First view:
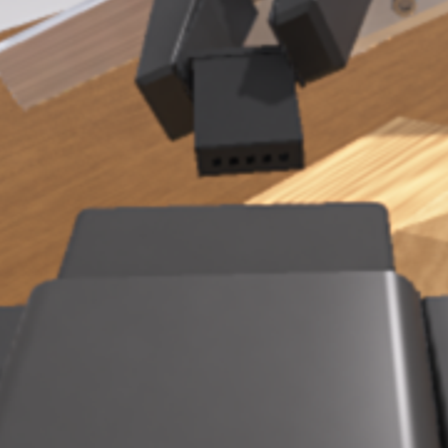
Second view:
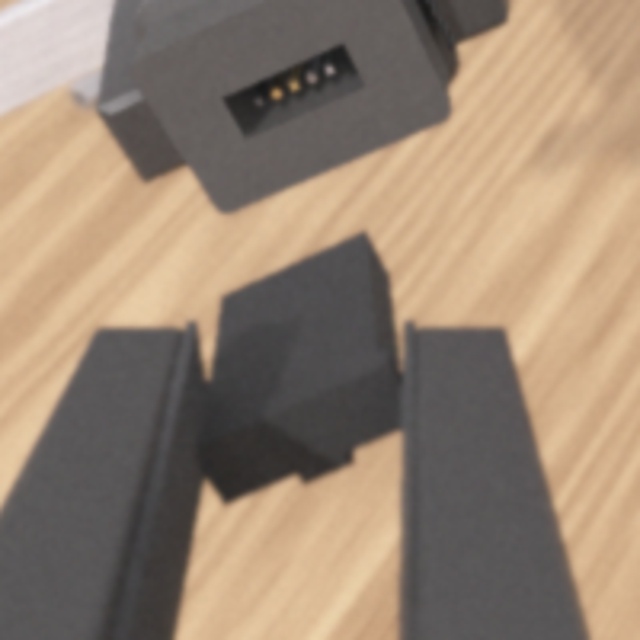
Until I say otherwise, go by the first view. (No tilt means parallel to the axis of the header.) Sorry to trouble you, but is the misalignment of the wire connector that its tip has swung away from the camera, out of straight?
Yes

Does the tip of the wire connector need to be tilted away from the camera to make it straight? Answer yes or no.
no

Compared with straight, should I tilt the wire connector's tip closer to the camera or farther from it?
Closer to the camera.

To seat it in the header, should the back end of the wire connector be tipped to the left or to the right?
right

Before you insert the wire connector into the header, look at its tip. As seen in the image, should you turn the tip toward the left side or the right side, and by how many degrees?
The left side, 6 degrees

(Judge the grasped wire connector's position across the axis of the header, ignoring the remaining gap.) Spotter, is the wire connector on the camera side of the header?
No

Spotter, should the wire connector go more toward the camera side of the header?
Yes
